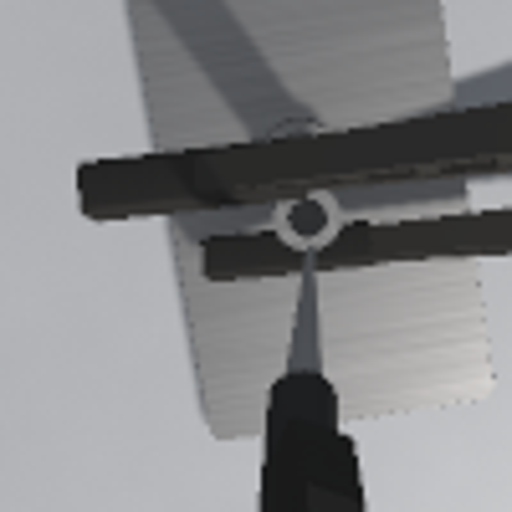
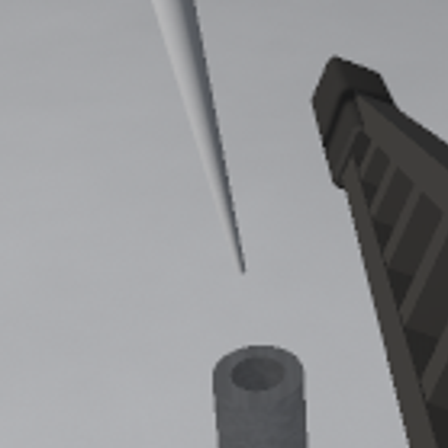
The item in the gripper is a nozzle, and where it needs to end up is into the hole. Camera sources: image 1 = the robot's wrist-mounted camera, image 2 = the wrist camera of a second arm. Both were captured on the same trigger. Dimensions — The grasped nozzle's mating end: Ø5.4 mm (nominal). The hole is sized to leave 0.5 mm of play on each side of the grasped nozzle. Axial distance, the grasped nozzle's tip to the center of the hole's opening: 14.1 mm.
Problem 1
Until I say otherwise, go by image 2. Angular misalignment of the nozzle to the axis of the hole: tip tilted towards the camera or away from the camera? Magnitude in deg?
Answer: towards, 5 degrees
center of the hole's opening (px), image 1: [307, 218]
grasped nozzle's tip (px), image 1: [310, 248]
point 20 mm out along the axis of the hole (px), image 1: [312, 251]
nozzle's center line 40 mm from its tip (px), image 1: [303, 381]
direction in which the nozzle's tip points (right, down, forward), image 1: [0.02, -0.39, 0.92]
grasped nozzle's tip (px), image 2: [241, 271]
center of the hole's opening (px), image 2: [258, 373]
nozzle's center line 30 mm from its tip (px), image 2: [178, 22]
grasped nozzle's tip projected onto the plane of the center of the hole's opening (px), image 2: [248, 373]
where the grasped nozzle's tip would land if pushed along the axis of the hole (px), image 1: [307, 224]
